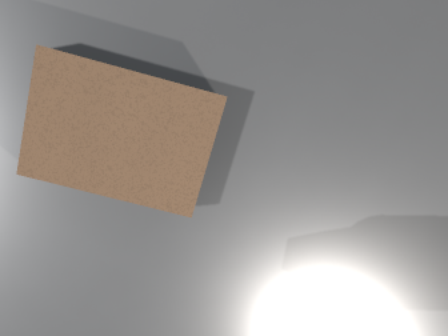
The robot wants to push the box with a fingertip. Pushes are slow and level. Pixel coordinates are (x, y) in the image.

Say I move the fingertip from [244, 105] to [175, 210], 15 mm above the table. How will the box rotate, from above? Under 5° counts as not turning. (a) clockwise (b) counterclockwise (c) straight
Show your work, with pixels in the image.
In the image, it goes mostly down.
The center of mass is at [119, 134].
The push's line passes right of the center of mass.
Pushing down, right of the center of mass, turns it clockwise.
Answer: a
